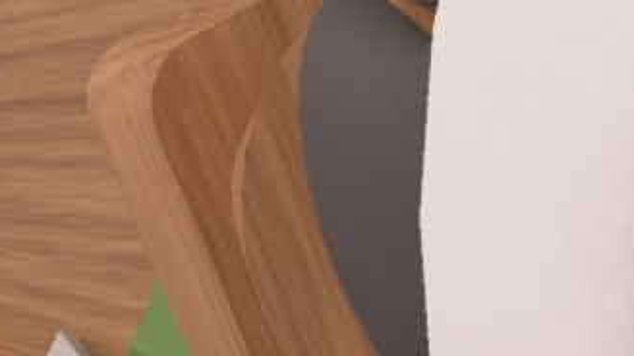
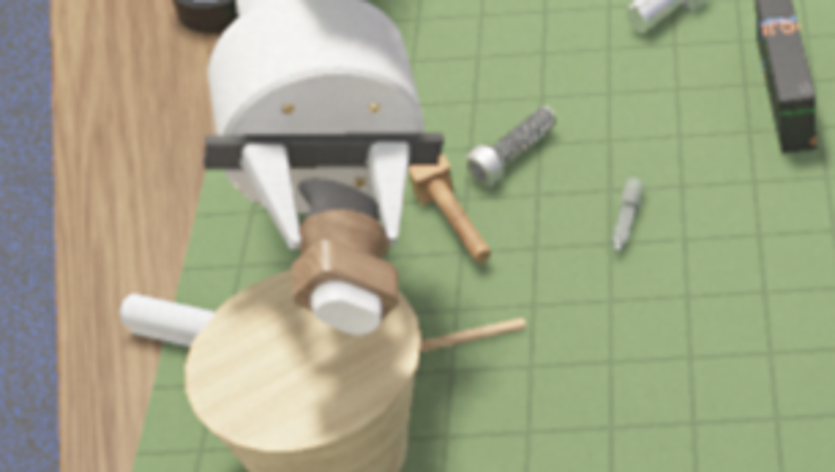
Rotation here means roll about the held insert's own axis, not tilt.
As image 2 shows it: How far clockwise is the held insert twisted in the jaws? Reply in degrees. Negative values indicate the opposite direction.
28
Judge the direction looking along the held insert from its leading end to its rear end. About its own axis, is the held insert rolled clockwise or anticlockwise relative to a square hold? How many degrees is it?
28° clockwise
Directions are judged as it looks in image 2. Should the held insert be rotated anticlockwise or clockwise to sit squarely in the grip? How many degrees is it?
28° anticlockwise
